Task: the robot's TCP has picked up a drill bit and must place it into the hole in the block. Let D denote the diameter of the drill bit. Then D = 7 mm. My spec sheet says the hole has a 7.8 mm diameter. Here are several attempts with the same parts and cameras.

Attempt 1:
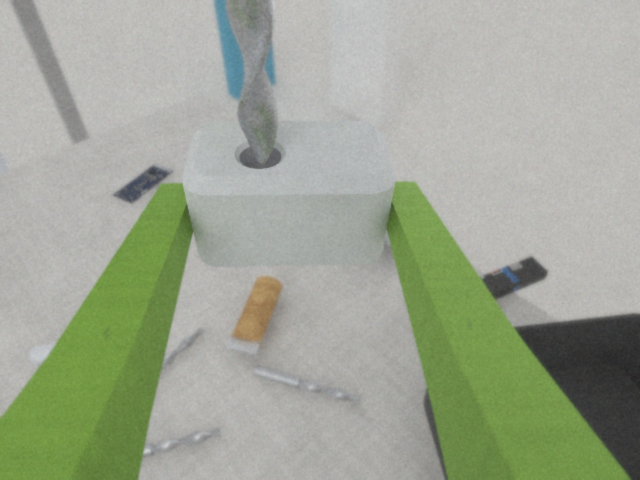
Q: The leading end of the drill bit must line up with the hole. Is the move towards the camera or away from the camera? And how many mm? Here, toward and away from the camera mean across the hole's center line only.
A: 0 mm
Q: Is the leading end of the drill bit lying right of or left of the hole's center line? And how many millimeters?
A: 0 mm
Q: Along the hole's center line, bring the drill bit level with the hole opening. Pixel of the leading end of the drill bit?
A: (260, 153)
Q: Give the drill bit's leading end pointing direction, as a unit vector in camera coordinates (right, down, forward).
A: [-0.03, 0.70, 0.71]

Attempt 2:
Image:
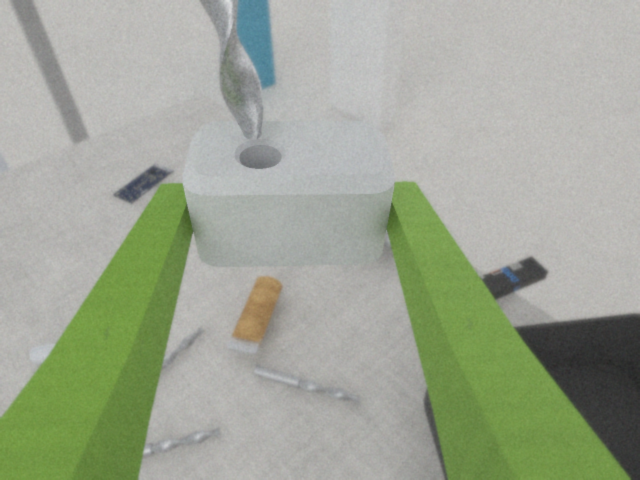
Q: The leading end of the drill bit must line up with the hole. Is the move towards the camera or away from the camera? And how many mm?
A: Towards, 2 mm
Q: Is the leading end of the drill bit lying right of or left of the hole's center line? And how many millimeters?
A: Left, 1 mm
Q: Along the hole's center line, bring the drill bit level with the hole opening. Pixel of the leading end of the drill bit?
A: (253, 147)
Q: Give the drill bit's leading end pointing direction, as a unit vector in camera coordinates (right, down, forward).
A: [0.16, 0.84, 0.52]

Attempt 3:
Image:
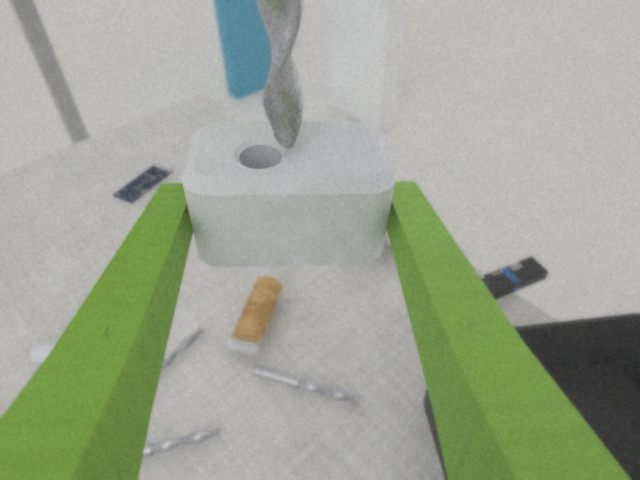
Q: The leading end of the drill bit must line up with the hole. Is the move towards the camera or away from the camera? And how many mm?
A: Towards, 1 mm
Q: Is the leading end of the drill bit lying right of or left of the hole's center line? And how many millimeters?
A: Right, 4 mm
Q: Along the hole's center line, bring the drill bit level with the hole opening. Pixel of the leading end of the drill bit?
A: (284, 148)
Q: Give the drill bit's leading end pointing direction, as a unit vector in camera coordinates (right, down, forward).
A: [-0.03, 0.70, 0.71]

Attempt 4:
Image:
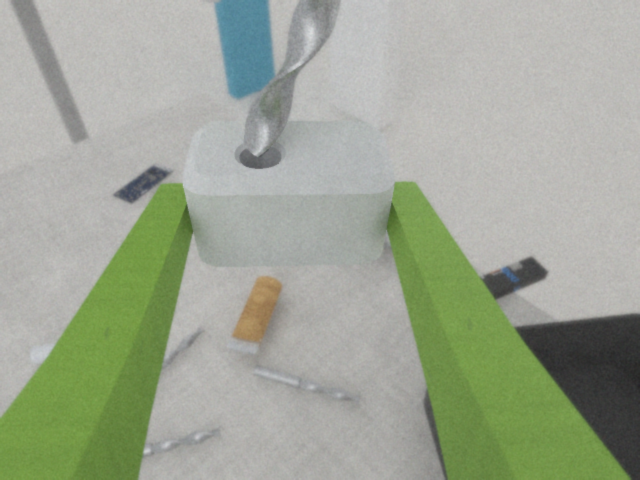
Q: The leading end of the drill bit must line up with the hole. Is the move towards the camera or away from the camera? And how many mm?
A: 0 mm
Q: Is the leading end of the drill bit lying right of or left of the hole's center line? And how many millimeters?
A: Left, 1 mm
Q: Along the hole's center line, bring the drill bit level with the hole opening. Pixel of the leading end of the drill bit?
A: (252, 153)
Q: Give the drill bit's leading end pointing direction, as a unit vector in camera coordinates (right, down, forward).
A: [-0.47, 0.81, 0.36]

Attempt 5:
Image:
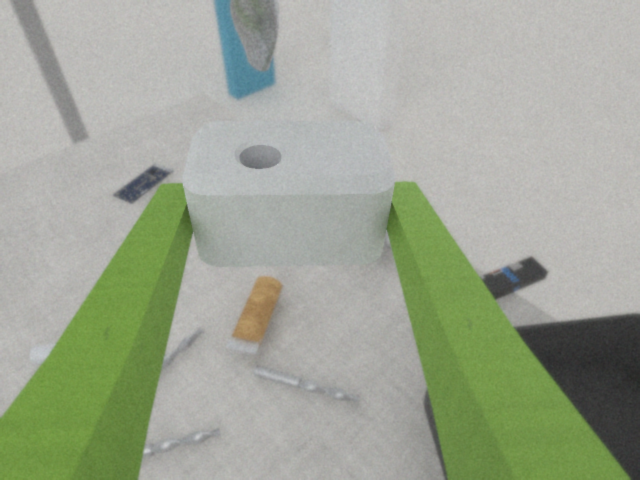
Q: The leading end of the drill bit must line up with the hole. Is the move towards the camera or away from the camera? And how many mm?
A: Away, 1 mm
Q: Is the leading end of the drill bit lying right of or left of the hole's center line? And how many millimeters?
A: Right, 1 mm
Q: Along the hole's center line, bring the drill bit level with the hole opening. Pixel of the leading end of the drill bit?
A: (264, 157)
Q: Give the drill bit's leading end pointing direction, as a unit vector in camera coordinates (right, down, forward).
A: [-0.03, 0.66, 0.75]

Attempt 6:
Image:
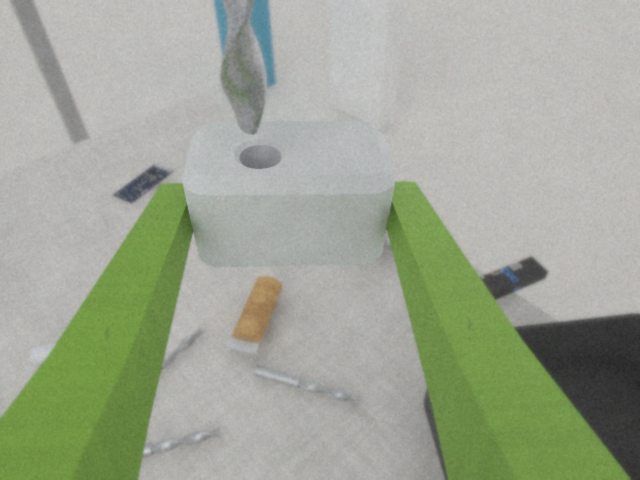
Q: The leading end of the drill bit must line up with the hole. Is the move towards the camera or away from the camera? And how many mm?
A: Away, 5 mm
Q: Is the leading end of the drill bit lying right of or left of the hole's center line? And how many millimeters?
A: Left, 2 mm
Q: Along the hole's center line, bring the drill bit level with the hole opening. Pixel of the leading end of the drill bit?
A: (251, 169)
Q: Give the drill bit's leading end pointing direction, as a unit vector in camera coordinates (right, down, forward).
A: [-0.03, 0.70, 0.71]

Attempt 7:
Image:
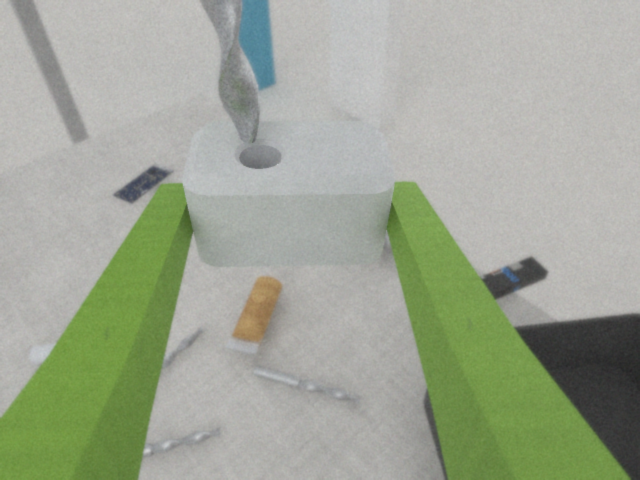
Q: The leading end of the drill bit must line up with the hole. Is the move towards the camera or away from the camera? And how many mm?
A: Towards, 4 mm
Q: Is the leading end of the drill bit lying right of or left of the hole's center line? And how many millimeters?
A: Left, 2 mm
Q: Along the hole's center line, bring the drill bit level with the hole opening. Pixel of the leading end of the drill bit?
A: (247, 142)
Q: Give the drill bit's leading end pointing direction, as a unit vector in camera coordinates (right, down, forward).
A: [0.08, 0.75, 0.65]

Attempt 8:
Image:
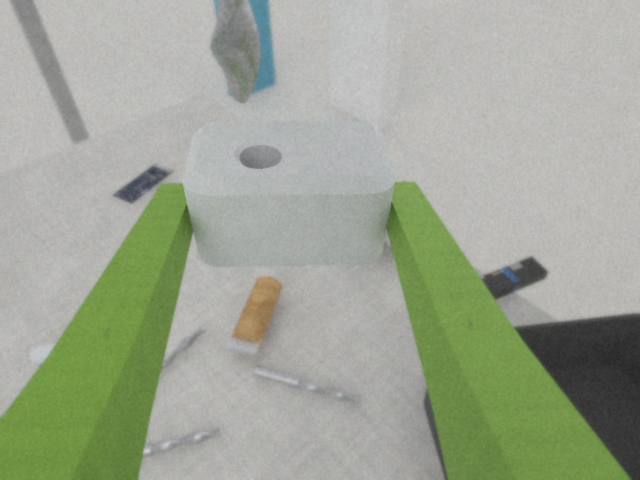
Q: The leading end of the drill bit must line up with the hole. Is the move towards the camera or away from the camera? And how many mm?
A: Away, 3 mm
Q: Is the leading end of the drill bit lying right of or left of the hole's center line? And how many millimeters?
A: Left, 3 mm
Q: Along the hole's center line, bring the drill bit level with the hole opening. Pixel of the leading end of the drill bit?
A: (245, 165)
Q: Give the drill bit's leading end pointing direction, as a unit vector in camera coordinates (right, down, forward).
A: [-0.10, 0.39, 0.91]
